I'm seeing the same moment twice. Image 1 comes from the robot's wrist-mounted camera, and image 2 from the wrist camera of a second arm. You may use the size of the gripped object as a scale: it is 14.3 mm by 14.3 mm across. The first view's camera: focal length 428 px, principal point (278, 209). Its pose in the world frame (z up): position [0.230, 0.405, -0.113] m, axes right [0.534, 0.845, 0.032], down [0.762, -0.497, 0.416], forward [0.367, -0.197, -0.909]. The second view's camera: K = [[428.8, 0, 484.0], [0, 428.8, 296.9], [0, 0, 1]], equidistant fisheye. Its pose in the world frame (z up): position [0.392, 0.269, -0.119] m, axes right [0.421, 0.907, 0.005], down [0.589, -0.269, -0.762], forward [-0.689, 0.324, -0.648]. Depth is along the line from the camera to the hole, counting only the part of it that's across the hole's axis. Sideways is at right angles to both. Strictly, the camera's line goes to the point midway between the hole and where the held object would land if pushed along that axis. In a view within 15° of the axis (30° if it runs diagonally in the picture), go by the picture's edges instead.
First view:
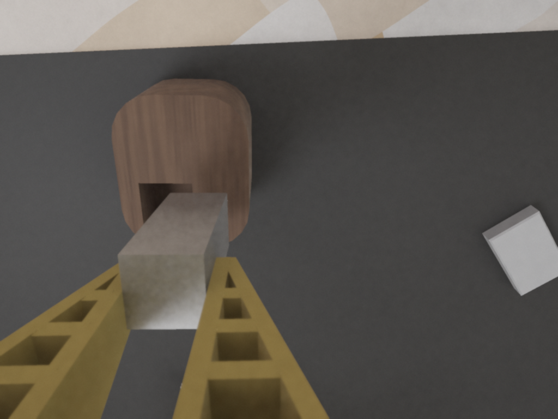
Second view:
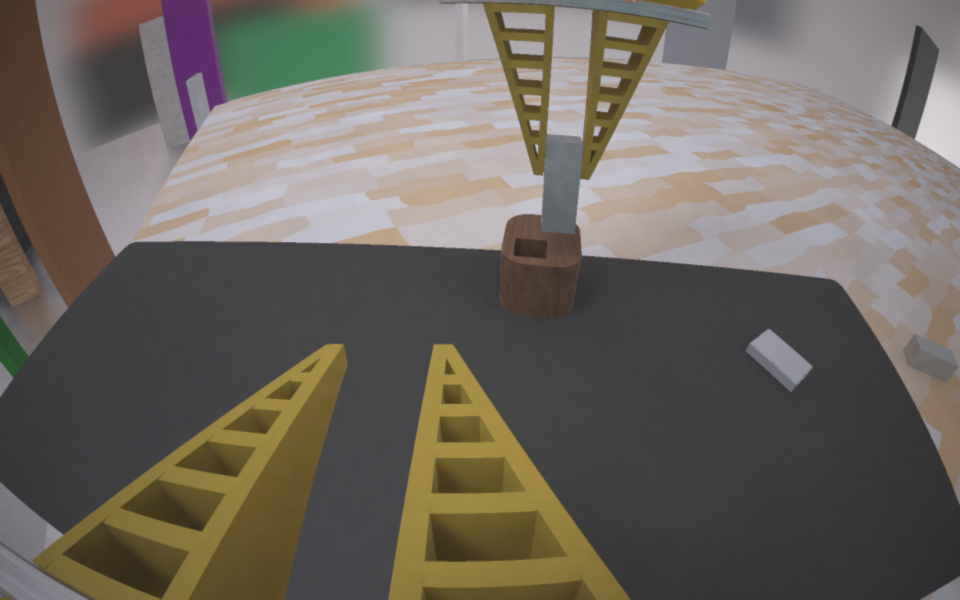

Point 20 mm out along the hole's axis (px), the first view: (150, 241)

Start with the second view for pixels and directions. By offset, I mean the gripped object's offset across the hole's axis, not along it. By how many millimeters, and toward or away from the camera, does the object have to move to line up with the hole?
2.1 mm toward the camera.

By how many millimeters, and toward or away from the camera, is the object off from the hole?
2.1 mm away from the camera.
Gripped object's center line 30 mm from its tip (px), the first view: (174, 271)
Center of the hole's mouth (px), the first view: (167, 207)
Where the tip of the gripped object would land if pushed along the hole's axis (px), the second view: (554, 248)
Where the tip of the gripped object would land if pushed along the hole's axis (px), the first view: (205, 201)
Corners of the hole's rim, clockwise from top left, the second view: (515, 237), (547, 240), (546, 259), (512, 255)
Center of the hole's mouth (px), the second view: (530, 248)
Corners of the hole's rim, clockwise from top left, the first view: (138, 183), (192, 183), (195, 230), (144, 230)

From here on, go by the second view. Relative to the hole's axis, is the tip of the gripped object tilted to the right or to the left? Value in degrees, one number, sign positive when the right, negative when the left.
1

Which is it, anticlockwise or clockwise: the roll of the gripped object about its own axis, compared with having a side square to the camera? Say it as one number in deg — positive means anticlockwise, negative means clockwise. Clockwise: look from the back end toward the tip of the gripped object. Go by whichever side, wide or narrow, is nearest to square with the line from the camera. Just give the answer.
3
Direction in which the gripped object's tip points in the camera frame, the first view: [-0.01, -0.30, 0.95]
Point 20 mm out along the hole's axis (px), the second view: (533, 208)
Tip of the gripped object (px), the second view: (557, 225)

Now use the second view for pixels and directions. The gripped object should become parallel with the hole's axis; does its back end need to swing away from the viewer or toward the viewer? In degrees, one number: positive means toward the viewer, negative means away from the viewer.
7
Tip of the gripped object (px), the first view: (200, 219)
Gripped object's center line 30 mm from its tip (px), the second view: (562, 158)

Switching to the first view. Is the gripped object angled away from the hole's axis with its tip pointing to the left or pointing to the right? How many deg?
Right, 4 degrees

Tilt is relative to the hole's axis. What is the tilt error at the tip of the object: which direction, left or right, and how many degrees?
Right, 4°
